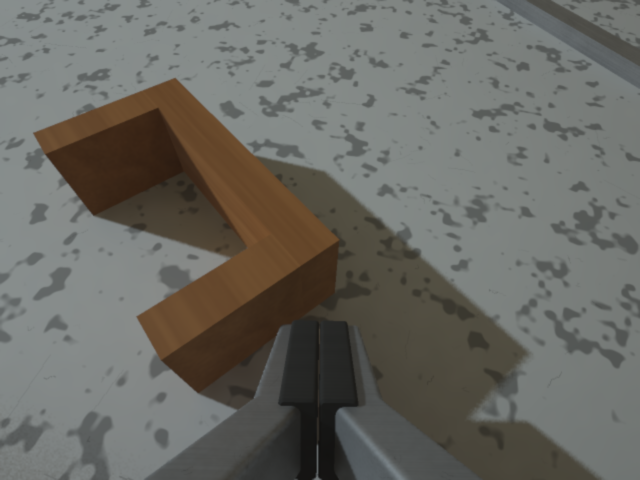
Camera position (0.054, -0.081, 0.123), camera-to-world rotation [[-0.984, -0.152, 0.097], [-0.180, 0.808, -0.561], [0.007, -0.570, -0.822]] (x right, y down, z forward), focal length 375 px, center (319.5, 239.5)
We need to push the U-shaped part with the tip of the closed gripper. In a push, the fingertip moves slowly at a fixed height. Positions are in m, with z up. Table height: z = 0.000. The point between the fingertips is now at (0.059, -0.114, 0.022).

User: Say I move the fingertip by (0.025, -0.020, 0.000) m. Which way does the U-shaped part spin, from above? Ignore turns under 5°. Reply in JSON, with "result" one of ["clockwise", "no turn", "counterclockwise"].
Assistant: {"result": "no turn"}

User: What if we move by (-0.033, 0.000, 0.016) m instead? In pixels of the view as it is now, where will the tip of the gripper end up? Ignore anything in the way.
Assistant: (459, 354)

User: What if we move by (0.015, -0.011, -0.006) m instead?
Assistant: (275, 313)
